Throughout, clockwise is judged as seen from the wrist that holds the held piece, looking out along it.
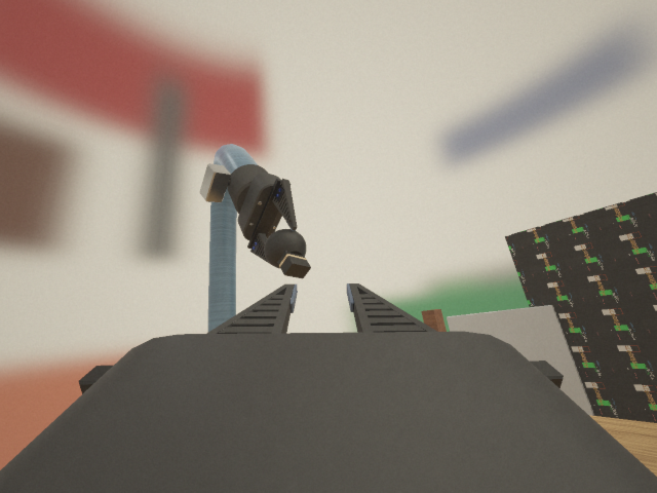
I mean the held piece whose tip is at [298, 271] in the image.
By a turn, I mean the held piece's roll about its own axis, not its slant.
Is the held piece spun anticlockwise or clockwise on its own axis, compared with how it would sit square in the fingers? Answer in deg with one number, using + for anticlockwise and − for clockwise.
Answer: 8.4
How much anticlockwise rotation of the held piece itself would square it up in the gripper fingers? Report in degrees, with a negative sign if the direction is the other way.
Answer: -8.4
